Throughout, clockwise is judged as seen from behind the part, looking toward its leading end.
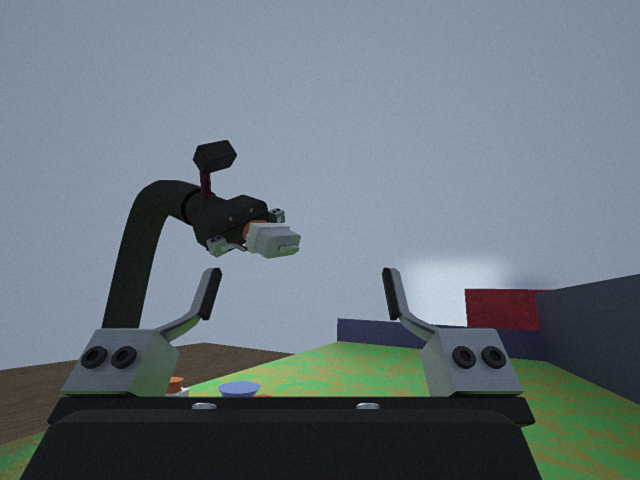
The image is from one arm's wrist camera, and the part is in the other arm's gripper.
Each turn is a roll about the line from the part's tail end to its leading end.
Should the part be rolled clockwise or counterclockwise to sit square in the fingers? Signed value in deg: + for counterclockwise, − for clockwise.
-23
